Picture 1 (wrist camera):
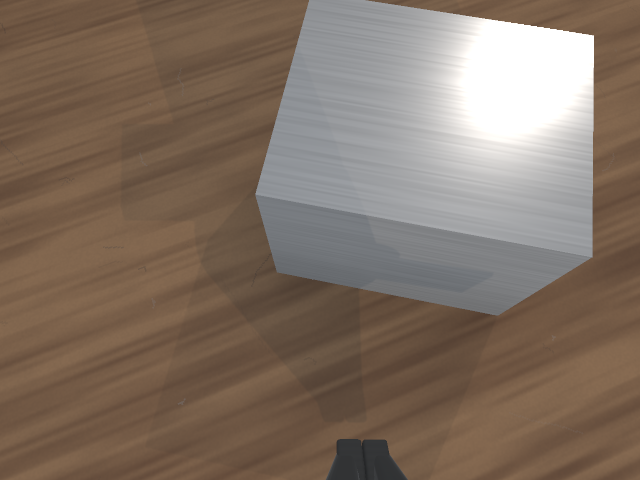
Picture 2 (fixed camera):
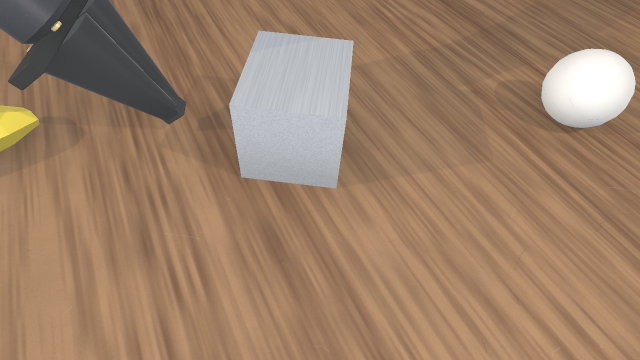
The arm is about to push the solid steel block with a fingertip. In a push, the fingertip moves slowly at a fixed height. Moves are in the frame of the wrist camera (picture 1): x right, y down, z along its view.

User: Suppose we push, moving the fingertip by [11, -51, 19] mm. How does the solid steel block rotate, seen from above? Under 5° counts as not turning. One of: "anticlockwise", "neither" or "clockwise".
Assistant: neither

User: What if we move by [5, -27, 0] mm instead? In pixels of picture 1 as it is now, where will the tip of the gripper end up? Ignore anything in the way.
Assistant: [382, 349]

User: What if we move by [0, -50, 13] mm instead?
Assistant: [357, 253]

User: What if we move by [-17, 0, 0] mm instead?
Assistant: [290, 462]

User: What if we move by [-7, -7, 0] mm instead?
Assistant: [334, 433]
